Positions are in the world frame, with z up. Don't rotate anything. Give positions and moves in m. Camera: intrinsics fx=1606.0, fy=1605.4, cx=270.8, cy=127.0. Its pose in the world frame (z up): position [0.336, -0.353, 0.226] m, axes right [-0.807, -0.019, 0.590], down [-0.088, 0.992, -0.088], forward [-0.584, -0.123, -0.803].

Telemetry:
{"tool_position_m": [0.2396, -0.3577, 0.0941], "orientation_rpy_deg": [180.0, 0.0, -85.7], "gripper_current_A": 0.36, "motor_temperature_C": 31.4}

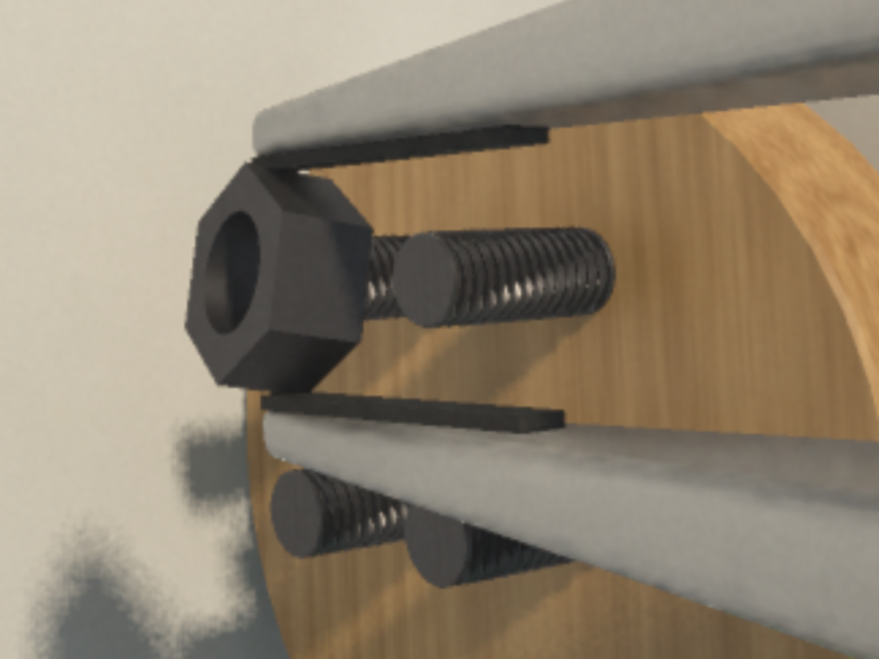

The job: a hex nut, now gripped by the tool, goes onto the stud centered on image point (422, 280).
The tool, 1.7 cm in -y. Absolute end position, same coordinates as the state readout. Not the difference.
[0.2396, -0.3747, 0.0941]

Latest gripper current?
0.36 A
